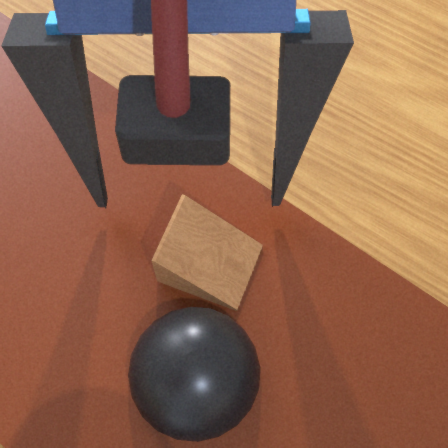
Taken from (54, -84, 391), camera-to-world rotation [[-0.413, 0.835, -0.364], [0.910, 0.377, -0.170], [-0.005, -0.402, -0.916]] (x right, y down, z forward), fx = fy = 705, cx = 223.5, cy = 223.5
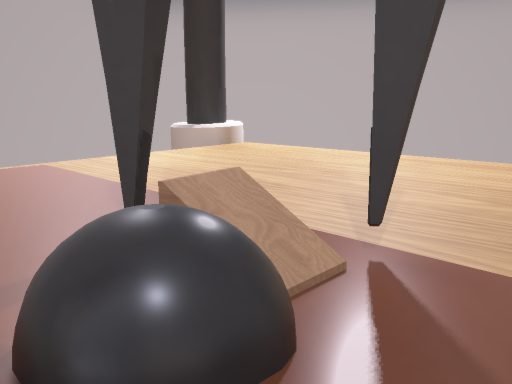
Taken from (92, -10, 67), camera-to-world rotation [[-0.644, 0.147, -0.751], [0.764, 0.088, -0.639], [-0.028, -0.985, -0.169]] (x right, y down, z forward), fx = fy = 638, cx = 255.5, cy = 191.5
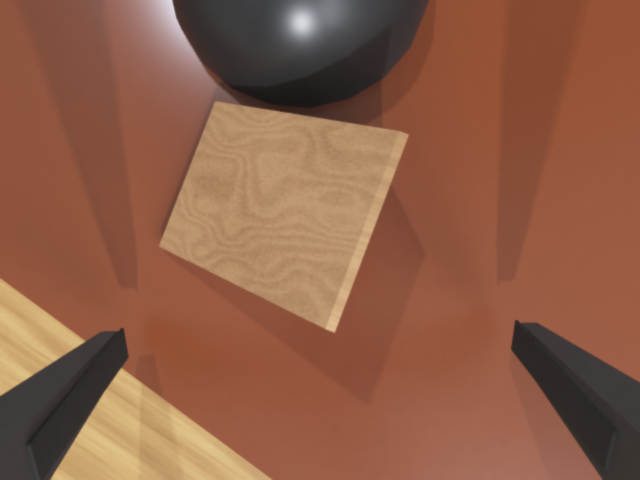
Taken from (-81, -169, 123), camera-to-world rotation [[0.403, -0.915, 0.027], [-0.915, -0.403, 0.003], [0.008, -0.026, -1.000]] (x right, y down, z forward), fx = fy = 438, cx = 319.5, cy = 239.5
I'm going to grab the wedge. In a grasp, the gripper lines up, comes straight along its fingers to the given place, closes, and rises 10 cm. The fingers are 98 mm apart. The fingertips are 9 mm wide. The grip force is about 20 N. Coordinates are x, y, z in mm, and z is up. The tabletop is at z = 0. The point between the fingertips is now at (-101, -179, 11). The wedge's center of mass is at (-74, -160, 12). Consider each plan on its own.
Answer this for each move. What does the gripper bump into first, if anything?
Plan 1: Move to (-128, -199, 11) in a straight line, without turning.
Nothing
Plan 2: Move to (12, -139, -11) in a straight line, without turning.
The table
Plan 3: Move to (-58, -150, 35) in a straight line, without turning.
Nothing
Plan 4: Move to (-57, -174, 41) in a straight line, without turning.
Nothing
